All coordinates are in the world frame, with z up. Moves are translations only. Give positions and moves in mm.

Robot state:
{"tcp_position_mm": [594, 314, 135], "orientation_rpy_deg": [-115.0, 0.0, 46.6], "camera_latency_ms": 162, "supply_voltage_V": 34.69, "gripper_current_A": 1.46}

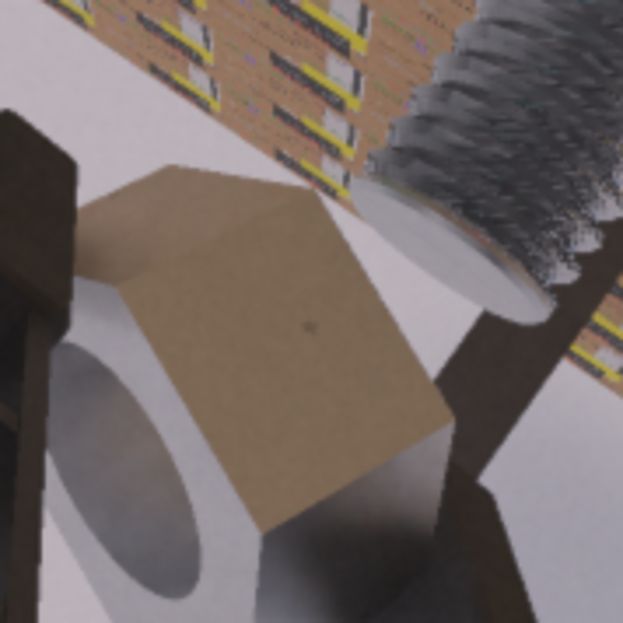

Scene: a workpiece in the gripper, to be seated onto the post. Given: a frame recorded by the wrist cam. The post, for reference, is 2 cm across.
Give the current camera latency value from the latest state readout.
162 ms
